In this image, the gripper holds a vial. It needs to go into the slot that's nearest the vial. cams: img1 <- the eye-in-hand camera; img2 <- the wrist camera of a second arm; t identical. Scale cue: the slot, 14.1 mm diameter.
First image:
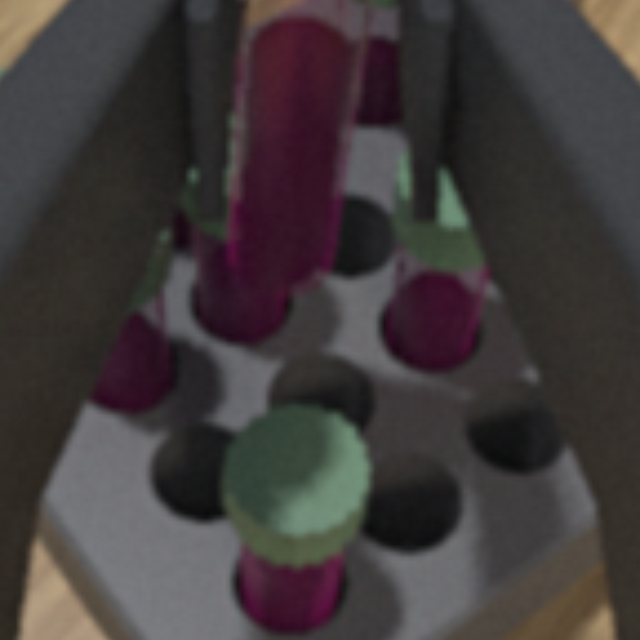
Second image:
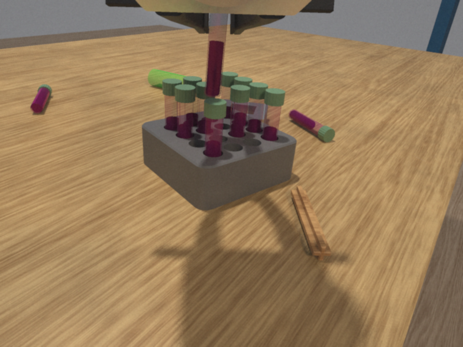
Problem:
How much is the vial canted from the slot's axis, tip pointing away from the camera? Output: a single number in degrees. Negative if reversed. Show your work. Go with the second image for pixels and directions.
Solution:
If it were straight, the vial would be seen about 73° from end-on
It's seen about 73° from end-on
Its top leans 73 - 73 = 0°
So: 0

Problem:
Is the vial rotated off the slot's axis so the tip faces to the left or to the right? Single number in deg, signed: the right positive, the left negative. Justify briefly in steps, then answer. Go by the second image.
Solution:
Tip at (212, 95)
50 mm back along its center line: (218, 20)
If it were straight, that would be at (215, 20)
The difference has a component of 2.8 px to the right
At about 1.54 px/mm, that's 2.8 / 1.54 = 1.8 mm
Its top leans asin(1.8 / 50) = 2° that way, so its tip points to the left
So: -2

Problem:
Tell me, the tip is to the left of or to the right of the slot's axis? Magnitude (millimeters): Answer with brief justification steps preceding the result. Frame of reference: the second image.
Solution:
Tip at (212, 95), slot at (218, 138)
Gap along the axis ≈ 32.4 mm
Pushed straight in, it lands at (210, 137)
Its miss has a component of 7.7 px to the left
Scale that way ≈ 1.32 px/mm
Offset = 7.7 / 1.32 = 5.8 mm
So: left, 5.8 mm

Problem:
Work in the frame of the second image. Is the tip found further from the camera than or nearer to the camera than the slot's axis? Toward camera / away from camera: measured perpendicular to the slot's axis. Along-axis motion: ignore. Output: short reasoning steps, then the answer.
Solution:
The second image: tip at (212, 95), slot at (218, 138)
The first image: tip at (280, 256), slot at (321, 399)
Let g be the gap along the axis, d the offset away from the second image's camera, and s the offset to the right in the second image
s ≈ -5.8 mm
In the second image it looks 30.6 mm out along the axis: 0.92 g + 0.4 d = 30.6
In the first image it looks 15.6 mm out along the axis: 0.43 g + 0.9 d + 0.06 s = 15.6
Solving: g = 32.3 mm, d = 2.3 mm
So: further
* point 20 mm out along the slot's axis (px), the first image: (327, 327)
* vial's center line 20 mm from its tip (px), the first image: (290, 156)
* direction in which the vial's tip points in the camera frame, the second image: [-0.10, 0.87, 0.49]
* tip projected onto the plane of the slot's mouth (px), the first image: (276, 382)

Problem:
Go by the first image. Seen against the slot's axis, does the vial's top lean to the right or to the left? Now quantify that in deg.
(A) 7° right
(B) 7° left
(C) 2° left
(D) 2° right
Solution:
D

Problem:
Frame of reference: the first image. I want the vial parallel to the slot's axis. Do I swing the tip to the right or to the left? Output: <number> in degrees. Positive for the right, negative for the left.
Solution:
2
